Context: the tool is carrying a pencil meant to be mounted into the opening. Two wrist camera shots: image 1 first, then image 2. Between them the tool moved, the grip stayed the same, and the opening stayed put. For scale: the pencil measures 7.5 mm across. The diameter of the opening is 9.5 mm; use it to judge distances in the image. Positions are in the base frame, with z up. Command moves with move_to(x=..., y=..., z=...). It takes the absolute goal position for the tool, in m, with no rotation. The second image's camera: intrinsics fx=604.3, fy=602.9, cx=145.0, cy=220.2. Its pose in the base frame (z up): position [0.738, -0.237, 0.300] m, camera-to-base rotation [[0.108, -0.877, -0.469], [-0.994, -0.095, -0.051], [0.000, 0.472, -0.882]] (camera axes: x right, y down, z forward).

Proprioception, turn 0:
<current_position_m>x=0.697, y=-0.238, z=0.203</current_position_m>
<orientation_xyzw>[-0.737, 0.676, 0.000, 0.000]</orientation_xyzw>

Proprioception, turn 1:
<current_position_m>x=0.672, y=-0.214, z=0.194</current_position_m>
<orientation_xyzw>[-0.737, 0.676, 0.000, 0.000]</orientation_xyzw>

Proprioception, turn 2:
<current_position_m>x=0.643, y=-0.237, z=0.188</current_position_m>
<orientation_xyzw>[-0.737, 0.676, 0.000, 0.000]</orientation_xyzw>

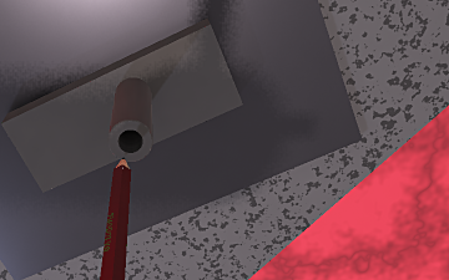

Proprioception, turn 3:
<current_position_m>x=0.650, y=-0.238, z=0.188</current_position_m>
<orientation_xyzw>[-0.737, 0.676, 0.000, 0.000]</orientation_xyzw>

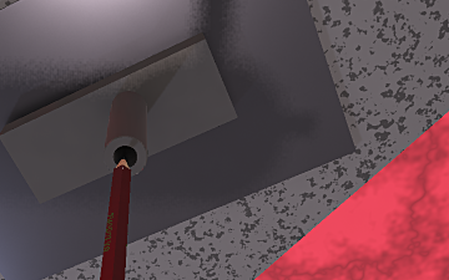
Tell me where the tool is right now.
x=0.650, y=-0.238, z=0.188
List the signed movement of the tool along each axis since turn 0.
x=-0.047, y=0.000, z=-0.015
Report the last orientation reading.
[-0.737, 0.676, 0.000, 0.000]
